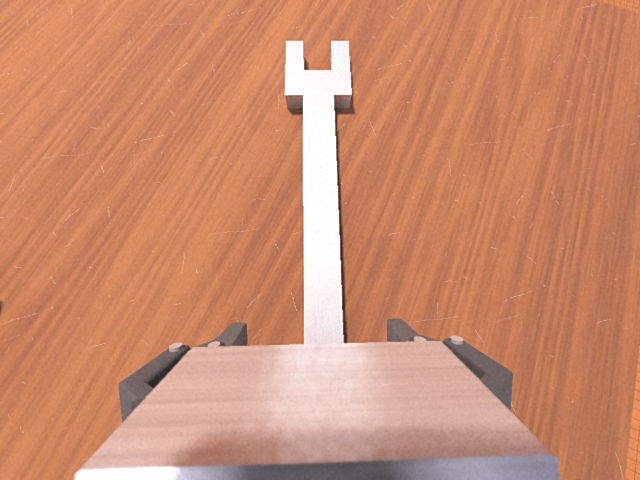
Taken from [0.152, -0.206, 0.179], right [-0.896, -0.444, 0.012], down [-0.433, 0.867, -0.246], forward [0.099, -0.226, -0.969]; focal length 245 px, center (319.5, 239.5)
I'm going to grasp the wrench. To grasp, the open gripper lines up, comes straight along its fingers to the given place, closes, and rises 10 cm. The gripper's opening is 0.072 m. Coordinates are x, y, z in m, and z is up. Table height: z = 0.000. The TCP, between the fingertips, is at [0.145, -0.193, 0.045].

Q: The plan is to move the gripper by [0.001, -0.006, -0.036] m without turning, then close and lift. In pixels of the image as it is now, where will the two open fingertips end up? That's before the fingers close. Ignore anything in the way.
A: [264, 317] and [373, 314]

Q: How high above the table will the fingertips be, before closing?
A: 0.009 m

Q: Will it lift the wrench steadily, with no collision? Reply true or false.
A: false
